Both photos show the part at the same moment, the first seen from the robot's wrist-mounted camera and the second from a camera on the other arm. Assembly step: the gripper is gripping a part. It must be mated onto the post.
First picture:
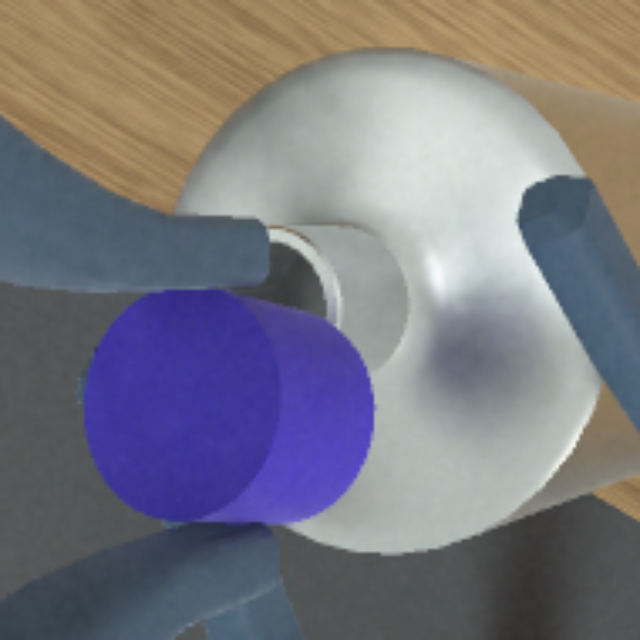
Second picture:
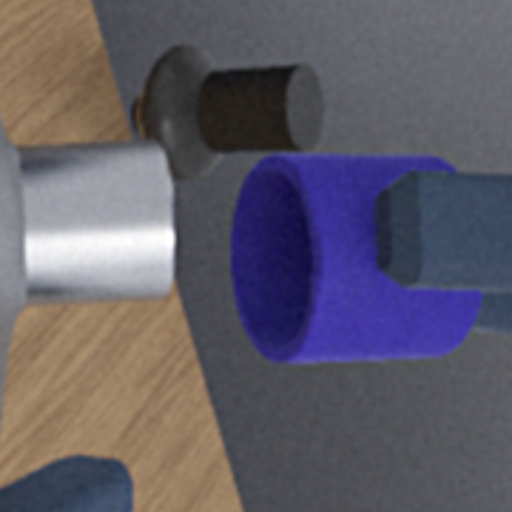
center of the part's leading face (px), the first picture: [278, 416]
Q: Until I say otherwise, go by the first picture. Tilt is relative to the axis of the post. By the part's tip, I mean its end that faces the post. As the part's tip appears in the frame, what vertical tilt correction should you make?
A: Tip tilted up
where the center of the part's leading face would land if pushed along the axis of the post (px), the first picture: [324, 408]
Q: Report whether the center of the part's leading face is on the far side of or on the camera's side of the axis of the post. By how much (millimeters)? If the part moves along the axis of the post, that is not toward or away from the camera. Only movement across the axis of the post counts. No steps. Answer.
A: camera's side, 5.7 mm
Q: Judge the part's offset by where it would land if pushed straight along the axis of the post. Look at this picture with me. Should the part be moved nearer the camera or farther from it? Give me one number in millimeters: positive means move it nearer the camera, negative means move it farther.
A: -5.7 mm
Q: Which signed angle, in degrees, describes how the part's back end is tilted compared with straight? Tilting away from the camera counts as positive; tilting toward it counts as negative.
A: -2°
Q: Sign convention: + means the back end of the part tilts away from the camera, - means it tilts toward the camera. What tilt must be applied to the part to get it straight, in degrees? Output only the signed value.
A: +2
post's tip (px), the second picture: [159, 218]
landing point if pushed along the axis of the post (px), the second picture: [183, 263]
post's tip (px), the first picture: [266, 309]
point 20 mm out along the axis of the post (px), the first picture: [155, 315]
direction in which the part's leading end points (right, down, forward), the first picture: [0.59, 0.10, 0.80]
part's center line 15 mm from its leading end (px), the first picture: [194, 404]
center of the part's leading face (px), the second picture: [270, 258]
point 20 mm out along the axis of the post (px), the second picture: [334, 209]
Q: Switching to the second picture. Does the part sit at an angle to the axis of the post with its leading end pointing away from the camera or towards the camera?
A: towards
